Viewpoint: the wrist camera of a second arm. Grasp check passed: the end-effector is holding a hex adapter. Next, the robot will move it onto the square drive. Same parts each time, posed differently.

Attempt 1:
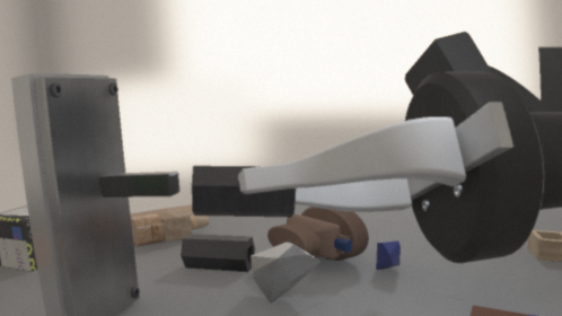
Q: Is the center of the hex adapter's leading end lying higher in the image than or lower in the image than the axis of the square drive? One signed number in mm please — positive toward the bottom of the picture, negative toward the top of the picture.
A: 3.1
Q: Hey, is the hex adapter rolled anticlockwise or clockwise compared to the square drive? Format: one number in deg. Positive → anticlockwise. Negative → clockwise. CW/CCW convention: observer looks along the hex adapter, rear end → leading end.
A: 9
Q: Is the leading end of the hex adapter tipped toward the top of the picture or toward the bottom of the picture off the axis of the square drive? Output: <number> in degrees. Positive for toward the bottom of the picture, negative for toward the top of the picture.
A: -1
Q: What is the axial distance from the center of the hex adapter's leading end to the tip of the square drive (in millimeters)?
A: 7.6 mm

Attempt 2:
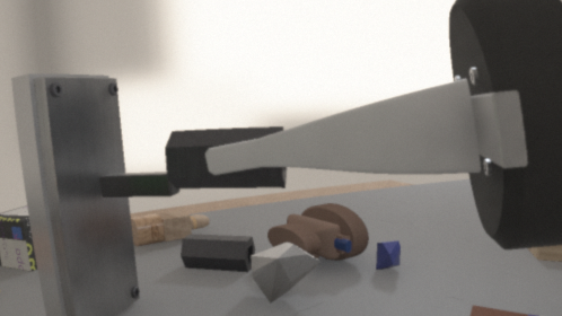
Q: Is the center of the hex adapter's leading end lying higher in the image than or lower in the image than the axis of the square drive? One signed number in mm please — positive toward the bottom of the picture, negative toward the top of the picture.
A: -9.2
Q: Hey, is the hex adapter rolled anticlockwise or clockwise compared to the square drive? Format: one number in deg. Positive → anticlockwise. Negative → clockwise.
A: 0
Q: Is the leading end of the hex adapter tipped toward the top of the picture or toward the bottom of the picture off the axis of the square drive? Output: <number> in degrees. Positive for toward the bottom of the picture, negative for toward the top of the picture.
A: 0
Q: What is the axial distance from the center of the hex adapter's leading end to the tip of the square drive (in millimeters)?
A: 8.8 mm

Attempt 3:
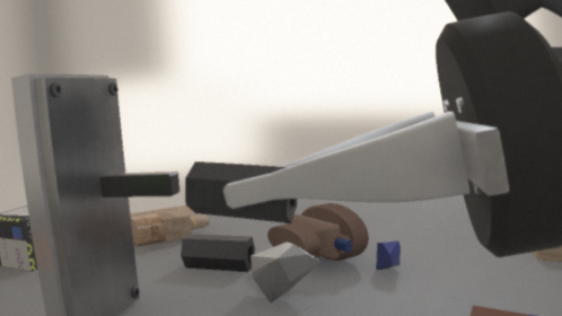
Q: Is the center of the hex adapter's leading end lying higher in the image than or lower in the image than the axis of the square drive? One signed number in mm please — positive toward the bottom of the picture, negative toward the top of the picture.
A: 1.7
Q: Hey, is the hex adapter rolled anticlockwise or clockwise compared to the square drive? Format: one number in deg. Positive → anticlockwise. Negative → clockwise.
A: 0
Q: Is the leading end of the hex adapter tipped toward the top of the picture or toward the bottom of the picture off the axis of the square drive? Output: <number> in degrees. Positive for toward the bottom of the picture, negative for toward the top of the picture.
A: -4
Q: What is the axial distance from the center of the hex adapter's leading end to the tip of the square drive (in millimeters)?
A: 8.4 mm

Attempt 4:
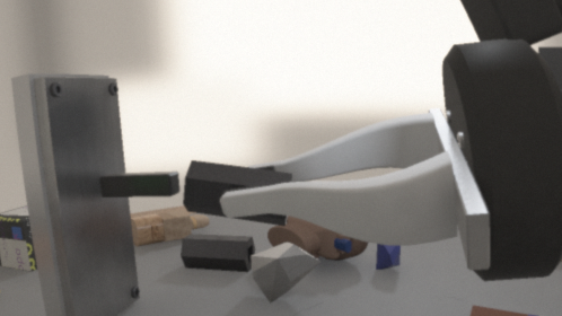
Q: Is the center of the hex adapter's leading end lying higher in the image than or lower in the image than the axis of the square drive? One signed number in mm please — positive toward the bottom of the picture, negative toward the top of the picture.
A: 1.1
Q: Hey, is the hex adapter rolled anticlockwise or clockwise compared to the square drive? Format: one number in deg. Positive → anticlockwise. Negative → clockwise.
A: 2
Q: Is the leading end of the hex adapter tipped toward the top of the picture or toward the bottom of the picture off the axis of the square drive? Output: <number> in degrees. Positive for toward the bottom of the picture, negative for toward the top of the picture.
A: -8
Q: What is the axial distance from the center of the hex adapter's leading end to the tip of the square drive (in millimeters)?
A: 6.6 mm

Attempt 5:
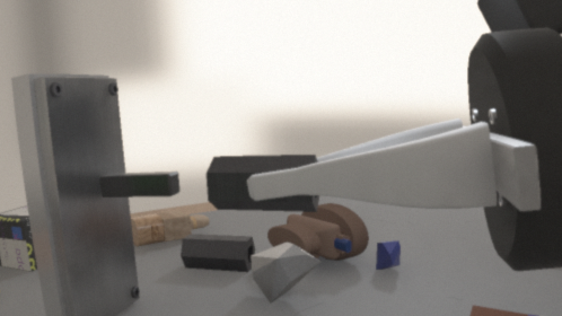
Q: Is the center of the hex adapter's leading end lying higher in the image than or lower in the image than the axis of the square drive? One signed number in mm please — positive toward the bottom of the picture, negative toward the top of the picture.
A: 0.0
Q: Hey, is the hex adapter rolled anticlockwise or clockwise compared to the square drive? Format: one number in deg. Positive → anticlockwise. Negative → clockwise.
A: 0
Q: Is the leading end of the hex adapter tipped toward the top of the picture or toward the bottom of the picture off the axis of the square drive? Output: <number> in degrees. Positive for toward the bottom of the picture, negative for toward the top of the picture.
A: 0
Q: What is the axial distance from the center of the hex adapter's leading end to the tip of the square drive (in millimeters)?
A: 17.4 mm
